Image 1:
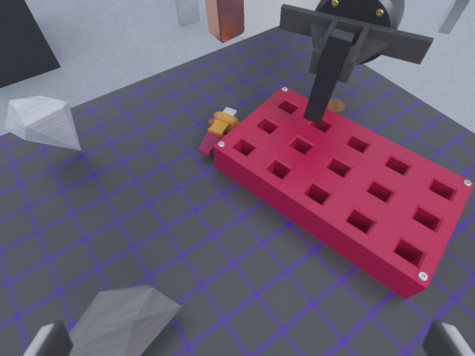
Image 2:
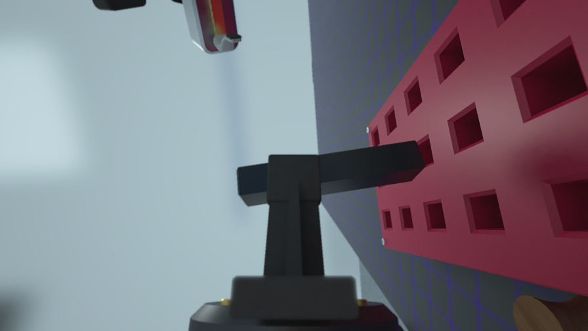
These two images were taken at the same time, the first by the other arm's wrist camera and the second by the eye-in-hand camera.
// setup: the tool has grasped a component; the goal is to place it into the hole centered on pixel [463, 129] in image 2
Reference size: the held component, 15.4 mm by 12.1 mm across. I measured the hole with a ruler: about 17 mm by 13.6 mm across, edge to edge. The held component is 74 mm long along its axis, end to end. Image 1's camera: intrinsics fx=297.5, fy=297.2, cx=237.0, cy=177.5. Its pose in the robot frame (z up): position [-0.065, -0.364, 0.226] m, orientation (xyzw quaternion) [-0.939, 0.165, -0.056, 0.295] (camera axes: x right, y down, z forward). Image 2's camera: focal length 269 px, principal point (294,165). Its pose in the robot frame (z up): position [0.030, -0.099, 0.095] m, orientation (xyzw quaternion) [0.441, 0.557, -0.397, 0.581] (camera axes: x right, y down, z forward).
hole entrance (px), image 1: (301,144)
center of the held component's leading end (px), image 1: (313,118)
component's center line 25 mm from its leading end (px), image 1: (321,94)
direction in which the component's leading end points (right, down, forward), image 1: [-0.07, 0.62, 0.78]
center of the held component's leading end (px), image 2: (415,161)
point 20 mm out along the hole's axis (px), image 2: (418,133)
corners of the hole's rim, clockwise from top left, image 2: (449,122), (472,106), (480,138), (455,150)
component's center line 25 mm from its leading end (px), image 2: (356,170)
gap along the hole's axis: 23.7 mm
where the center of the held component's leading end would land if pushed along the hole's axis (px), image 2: (470,157)
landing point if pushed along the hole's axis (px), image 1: (307,136)
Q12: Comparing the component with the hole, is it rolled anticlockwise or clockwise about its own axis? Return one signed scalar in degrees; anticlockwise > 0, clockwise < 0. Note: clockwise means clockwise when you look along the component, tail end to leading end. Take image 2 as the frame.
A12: 12.1
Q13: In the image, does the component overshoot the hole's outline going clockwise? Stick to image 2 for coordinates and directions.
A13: No.
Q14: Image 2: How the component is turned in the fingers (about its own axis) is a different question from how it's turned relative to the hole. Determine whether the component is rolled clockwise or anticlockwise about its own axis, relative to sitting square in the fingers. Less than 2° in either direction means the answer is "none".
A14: none
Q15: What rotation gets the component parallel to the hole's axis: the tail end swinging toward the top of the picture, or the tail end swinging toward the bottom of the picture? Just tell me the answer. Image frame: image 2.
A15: up
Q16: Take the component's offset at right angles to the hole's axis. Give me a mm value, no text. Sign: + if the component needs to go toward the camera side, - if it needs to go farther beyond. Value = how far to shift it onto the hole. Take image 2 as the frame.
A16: -3.8
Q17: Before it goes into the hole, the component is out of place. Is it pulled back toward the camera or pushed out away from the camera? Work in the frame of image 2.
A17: Pulled back
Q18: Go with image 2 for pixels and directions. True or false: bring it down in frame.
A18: False
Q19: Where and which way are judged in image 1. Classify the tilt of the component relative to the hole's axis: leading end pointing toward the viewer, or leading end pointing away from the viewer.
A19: toward
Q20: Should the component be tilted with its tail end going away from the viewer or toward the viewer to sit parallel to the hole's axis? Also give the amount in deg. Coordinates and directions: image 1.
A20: 4.2° toward
